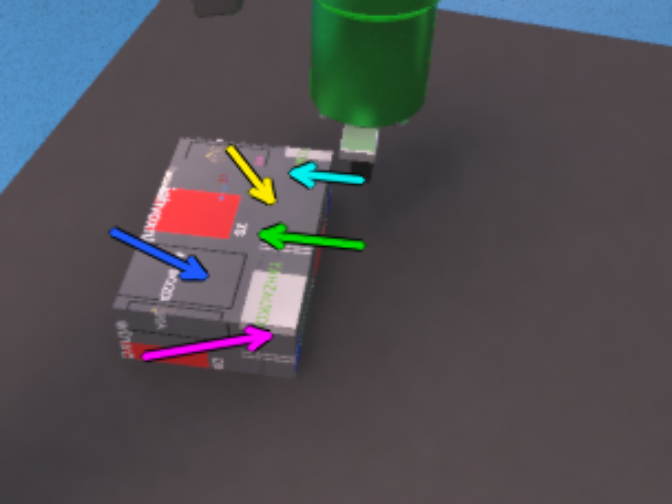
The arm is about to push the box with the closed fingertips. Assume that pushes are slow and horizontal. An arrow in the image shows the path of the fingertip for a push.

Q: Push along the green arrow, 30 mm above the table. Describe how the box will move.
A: It slides along with almost no turn.
